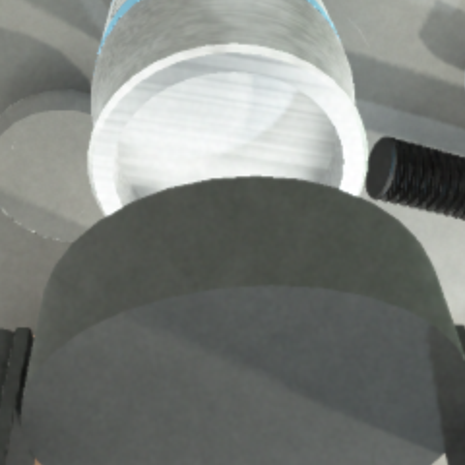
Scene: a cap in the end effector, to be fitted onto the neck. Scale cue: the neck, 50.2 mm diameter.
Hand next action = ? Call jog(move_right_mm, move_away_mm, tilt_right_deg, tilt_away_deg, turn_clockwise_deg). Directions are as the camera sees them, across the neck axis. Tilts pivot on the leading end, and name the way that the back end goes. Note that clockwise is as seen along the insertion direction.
jog(0.0, -0.2, 0, 0, 0)

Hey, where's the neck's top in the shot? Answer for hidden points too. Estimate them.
(229,175)

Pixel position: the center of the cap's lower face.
(241,336)

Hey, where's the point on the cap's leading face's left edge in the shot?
(47,349)

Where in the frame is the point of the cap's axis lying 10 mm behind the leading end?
(246,397)

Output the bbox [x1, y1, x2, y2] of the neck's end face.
[93, 52, 363, 272]

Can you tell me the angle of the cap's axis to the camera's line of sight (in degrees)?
50.7

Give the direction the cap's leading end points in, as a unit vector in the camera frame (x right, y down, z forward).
[0.00, -0.68, 0.73]

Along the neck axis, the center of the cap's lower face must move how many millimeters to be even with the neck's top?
36.4 mm

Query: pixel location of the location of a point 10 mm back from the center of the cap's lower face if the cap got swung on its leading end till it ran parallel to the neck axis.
(246,397)

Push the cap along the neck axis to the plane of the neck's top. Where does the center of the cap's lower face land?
(229,176)
